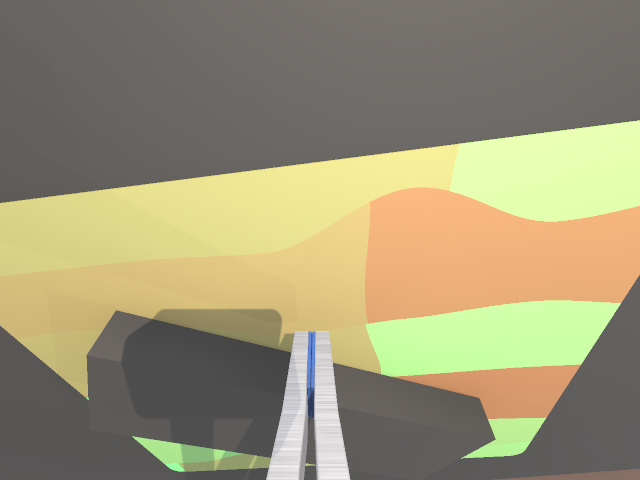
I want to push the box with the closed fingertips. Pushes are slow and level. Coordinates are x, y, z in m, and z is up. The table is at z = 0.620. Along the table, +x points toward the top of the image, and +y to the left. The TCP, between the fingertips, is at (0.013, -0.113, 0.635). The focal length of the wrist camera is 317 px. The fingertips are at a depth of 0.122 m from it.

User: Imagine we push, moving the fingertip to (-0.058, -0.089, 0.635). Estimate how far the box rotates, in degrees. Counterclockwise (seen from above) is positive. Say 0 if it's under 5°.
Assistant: 28

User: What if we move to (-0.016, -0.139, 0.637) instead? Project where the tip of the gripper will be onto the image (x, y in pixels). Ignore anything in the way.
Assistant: (372, 393)

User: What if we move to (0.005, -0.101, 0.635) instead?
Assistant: (281, 359)
